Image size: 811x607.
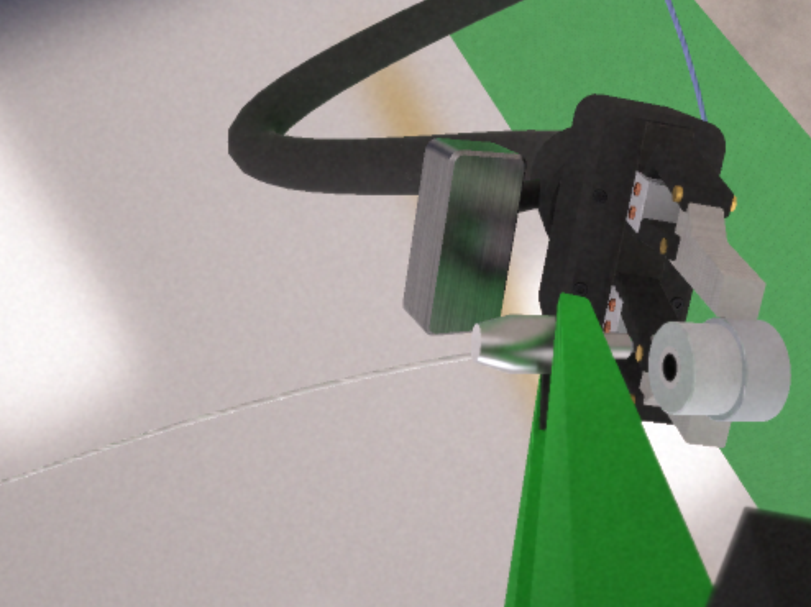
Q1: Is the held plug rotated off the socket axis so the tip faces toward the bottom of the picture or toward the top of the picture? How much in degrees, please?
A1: 1.0 degrees up
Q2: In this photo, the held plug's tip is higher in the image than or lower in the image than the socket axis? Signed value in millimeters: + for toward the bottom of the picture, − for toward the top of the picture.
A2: -4
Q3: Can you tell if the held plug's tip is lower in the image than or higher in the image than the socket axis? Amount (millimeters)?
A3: 4 mm higher
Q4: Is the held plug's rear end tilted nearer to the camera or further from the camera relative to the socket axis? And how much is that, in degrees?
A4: 1.7 degrees further
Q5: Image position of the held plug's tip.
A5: [628, 345]
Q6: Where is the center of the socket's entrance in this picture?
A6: [669, 367]
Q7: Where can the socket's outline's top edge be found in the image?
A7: [669, 353]
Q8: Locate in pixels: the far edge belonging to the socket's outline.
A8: [662, 367]
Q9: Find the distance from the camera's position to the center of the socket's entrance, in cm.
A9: 17.0 cm
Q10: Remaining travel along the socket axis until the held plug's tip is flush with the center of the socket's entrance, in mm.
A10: 10 mm
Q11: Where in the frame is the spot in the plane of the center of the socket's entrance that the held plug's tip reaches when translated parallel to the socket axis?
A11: [670, 347]
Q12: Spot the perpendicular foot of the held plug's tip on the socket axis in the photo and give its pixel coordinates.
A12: [628, 366]
